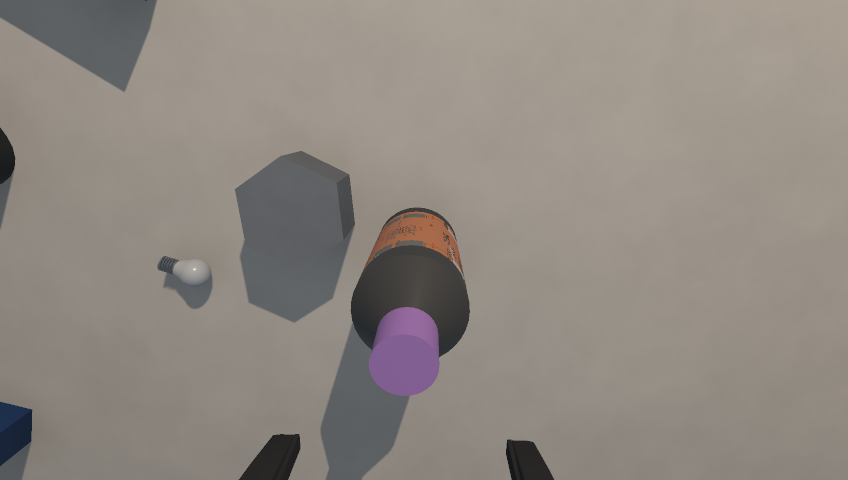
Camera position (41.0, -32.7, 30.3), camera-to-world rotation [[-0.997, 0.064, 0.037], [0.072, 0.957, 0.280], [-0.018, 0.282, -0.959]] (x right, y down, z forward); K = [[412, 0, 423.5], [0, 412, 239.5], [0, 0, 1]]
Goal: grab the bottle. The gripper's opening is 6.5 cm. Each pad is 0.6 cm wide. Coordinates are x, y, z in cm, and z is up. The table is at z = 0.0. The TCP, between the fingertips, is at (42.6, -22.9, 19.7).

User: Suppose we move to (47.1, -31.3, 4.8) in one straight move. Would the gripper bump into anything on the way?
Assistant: No.

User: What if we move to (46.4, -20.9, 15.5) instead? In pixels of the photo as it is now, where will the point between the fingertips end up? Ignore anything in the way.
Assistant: (325, 412)
